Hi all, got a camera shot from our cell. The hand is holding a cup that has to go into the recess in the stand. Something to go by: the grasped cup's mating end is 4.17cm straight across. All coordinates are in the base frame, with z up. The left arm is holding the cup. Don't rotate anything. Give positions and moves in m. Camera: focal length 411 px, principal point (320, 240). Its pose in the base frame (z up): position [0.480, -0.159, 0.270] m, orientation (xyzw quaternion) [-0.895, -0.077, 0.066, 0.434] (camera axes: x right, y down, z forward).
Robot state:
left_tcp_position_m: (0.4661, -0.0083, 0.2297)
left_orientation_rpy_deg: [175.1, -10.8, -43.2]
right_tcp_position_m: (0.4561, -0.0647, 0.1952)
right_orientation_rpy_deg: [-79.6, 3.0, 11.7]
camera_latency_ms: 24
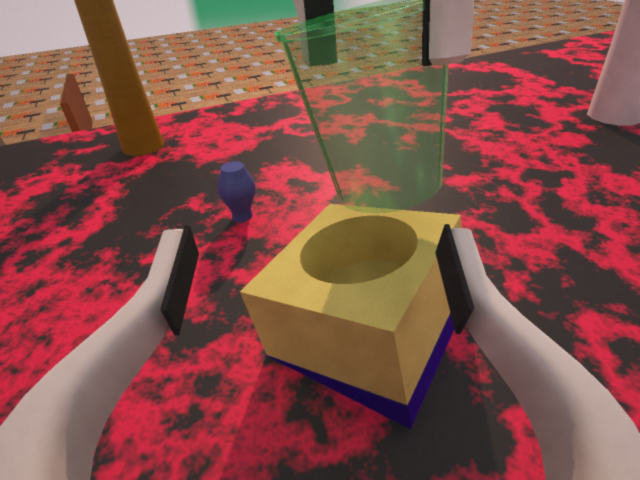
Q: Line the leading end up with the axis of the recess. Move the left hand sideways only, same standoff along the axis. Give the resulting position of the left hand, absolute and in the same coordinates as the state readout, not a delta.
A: (0.4515, -0.0217, 0.2278)

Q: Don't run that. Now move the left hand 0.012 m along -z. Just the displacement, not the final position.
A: (0.0000, 0.0000, -0.0120)
